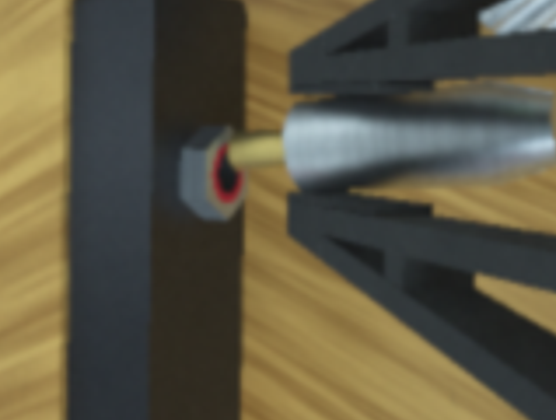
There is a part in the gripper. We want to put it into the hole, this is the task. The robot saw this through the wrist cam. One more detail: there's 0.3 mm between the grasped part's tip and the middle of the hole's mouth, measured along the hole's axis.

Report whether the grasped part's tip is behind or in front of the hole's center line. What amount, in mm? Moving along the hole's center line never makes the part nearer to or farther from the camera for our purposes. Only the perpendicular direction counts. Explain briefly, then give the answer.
Tip at (233, 151), hole at (228, 172)
Gap along the axis ≈ 0.3 mm
Pushed straight in, it lands at (231, 151)
Its miss has a component of 2.0 px away from the viewer
Scale that way ≈ 3.58 px/mm
Offset = 2.0 / 3.58 = 0.6 mm
=> Behind, 0.6 mm

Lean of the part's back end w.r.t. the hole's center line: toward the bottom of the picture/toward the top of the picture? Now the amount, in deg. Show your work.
Tip at (233, 151)
30 mm back along its center line: (451, 136)
If it were straight, that would be at (452, 159)
The difference has a component of 23.6 px toward the top of the picture
At about 8.27 px/mm, that's 23.6 / 8.27 = 2.9 mm
Its back end leans asin(2.9 / 30) = 6° that way, so its tip points toward the bottom of the picture
=> Up, 6 degrees
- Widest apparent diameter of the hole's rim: 44 px
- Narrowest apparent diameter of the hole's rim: 22 px
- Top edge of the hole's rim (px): (229, 150)
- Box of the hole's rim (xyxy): [216, 151, 239, 194]
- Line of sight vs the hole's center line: 60 degrees
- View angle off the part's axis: 60 degrees
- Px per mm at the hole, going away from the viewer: 3.6
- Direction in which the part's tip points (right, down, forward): [-0.76, 0.07, 0.65]
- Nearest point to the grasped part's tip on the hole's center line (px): (230, 173)
